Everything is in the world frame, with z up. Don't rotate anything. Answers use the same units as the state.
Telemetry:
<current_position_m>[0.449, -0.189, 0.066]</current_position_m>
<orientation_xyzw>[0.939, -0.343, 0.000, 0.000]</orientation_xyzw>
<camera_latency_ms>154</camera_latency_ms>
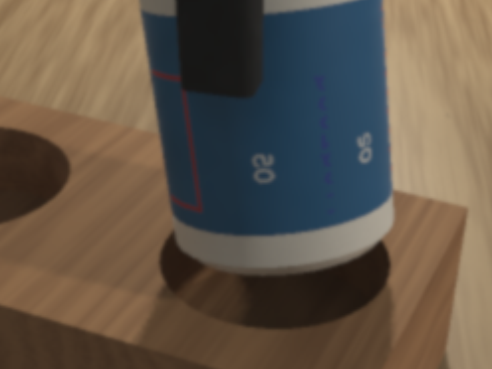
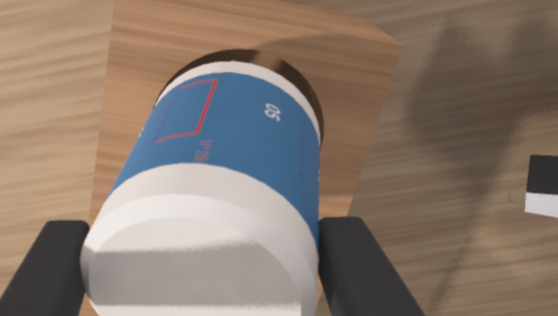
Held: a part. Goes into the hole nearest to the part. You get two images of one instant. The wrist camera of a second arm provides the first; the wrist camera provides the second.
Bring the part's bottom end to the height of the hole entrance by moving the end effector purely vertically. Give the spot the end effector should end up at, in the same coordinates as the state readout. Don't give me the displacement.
[0.449, -0.189, 0.062]
